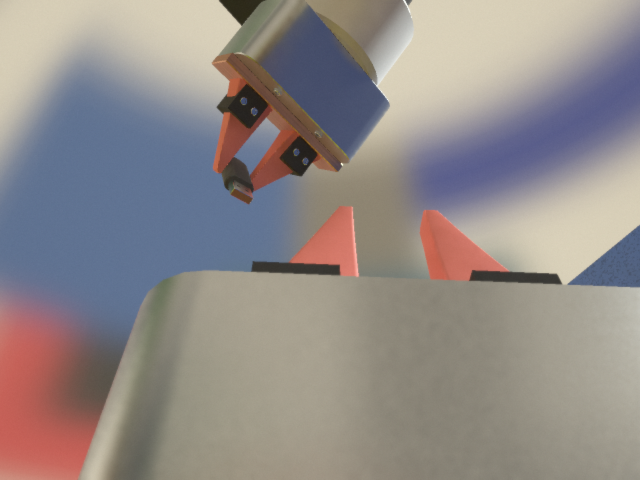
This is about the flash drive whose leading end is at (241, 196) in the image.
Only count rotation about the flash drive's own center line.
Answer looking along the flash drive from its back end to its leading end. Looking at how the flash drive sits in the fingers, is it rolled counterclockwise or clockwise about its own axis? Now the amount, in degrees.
Clockwise, 12°
